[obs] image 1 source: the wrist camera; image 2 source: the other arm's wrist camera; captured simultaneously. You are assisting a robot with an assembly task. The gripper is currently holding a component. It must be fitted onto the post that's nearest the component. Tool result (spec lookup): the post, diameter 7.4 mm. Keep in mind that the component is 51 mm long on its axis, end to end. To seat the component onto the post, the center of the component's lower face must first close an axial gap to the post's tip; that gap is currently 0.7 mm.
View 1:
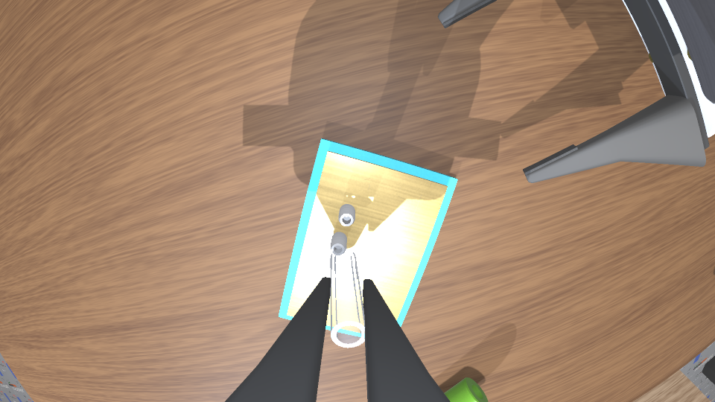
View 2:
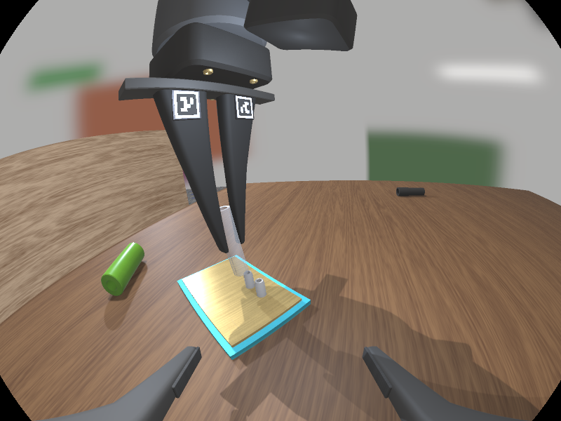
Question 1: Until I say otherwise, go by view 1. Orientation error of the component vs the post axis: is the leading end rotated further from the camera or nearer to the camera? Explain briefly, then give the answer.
If it were straight, the component would be seen about 25° from end-on
It's seen about 28° from end-on
Its tail end leans 28 - 25 = 3° further from the camera, so its leading end points nearer to the camera
So: nearer
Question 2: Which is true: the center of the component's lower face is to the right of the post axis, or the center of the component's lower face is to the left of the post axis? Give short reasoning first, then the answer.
Leading end at (343, 258), post at (338, 249)
Gap along the axis ≈ 0.7 mm
Pushed straight on, it lands at (343, 258)
Its miss has a component of 6.0 px to the right
Scale that way ≈ 2.26 px/mm
Offset = 6.0 / 2.26 = 2.7 mm
So: right
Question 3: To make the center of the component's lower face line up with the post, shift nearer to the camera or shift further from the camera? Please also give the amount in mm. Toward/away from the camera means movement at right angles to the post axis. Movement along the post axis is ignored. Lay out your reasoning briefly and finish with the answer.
View 1: leading end at (343, 258), post at (338, 249)
View 2: leading end at (241, 271), post at (247, 272)
Let g be the gap along the axis, d the offset away from view 1's camera, and s the offset to the right in view 1
s ≈ 2.6 mm
In view 1 it looks 3.8 mm out along the axis: 0.39 g + 0.92 d - 0.02 s = 3.8
In view 2 it looks 1.4 mm out along the axis: 0.83 g + 0.45 d - 0.34 s = 1.4
Solving: g = 0.6 mm, d = 3.9 mm
So: 3.9 mm nearer
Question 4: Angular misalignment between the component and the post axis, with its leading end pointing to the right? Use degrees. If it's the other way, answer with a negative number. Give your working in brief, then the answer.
Leading end at (343, 258)
50 mm back along its center line: (348, 333)
If it were straight, that would be at (337, 325)
The difference has a component of 12.3 px to the right
At about 3.23 px/mm, that's 12.3 / 3.23 = 3.8 mm
Its tail end leans asin(3.8 / 50) = 4° that way, so its leading end points to the left
So: -4
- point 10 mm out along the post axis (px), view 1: (336, 258)
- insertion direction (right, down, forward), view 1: [-0.01, -0.27, 0.96]
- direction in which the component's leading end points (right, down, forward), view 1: [-0.08, -0.33, 0.94]
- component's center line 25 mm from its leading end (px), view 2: (231, 243)
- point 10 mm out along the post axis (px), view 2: (245, 261)
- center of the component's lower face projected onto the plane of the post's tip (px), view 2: (241, 272)
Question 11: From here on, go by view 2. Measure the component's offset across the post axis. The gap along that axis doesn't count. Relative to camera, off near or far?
Far
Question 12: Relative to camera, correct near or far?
Near
